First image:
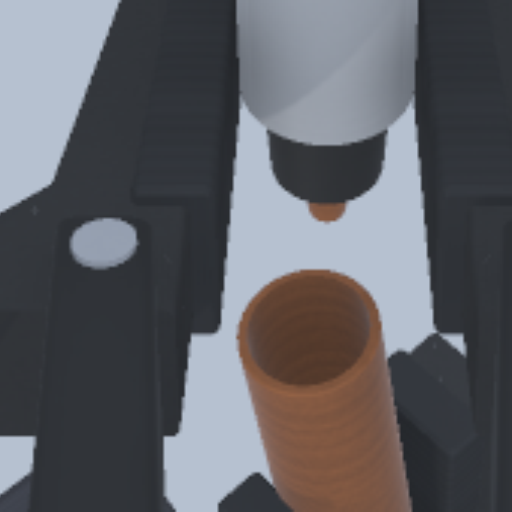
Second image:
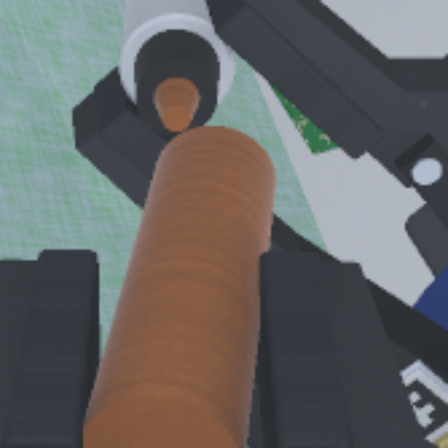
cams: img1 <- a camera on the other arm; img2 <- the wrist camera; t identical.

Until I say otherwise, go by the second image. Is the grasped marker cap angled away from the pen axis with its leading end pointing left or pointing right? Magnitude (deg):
Right, 7°
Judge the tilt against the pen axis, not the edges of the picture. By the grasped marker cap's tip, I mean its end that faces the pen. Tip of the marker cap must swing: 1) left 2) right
1
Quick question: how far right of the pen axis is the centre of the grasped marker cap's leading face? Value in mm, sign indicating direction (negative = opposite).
5
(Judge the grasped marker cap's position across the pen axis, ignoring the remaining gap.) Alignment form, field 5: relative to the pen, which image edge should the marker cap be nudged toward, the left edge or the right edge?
Left edge
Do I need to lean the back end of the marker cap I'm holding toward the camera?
Yes.
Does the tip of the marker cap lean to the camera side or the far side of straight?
It leans to the camera side, by 2°.
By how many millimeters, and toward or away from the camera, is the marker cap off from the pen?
2 mm away from the camera.
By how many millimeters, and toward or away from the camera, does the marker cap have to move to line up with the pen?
2 mm toward the camera.
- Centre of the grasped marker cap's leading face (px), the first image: (308, 329)
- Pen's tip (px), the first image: (327, 207)
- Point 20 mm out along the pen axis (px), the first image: (327, 332)
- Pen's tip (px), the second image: (176, 118)
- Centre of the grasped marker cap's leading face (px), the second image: (215, 178)
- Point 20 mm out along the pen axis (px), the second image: (175, 188)
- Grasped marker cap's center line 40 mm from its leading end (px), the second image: (175, 379)
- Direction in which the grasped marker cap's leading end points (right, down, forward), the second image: [0.14, -0.43, 0.89]
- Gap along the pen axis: 13 mm
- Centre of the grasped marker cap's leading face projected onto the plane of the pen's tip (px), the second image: (213, 135)
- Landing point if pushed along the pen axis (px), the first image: (307, 247)
